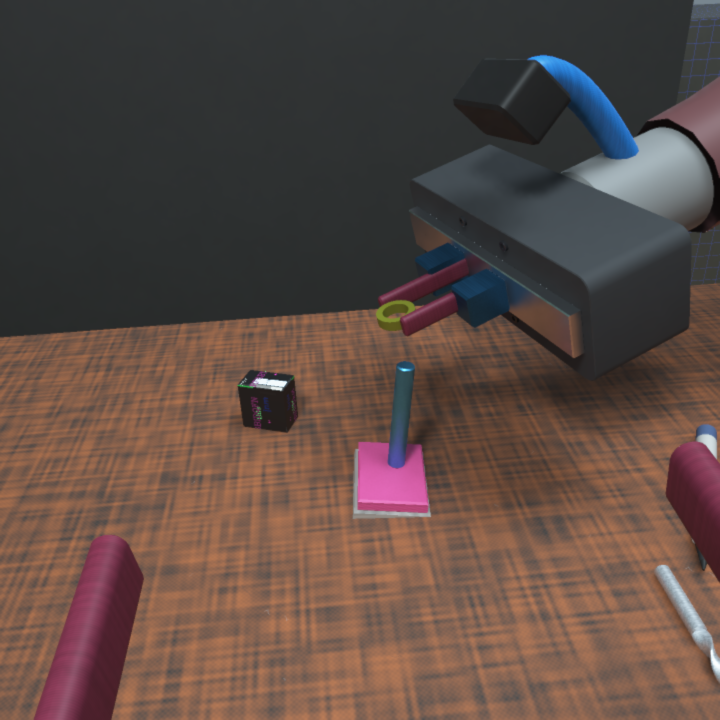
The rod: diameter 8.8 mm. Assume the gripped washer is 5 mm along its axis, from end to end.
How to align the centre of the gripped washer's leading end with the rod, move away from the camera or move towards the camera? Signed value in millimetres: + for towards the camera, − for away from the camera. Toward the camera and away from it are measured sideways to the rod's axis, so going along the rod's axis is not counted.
7.8
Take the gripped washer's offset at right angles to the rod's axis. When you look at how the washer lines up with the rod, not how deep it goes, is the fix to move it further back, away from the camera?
No
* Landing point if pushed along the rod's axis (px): x=394, y=355
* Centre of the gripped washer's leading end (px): x=397, y=320
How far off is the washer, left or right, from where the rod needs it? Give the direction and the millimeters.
5.7 mm left
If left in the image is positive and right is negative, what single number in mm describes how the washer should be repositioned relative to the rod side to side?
-5.7 mm
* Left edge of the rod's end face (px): x=397, y=364
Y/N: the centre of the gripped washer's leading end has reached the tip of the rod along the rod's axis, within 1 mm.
No
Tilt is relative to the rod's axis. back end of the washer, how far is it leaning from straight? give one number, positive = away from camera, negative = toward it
-8°
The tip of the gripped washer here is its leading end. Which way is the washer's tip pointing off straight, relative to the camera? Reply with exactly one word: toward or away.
away
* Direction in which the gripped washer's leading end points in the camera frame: [0.21, 0.79, 0.57]
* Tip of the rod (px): x=405, y=365
